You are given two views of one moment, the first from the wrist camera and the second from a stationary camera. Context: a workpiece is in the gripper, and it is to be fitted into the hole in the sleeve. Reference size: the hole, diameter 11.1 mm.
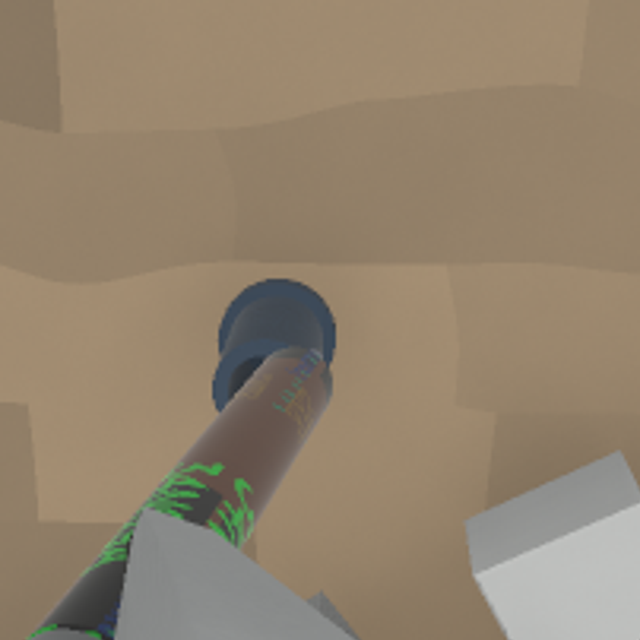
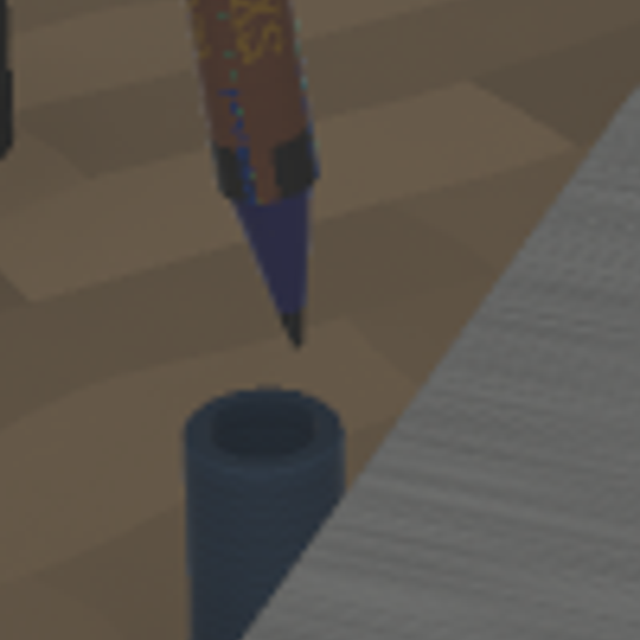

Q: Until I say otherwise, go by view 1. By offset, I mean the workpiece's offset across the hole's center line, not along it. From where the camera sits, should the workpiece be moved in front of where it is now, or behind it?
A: behind

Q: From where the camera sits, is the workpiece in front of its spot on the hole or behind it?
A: in front

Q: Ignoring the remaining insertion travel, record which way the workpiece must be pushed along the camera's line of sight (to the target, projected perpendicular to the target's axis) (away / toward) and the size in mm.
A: Away, 8.2 mm

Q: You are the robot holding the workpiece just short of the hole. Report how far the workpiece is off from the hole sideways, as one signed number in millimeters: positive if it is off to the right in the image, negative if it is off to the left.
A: +6.7 mm

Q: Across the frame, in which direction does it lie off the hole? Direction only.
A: right

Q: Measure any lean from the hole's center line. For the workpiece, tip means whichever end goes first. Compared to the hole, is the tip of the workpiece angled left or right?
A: Right.
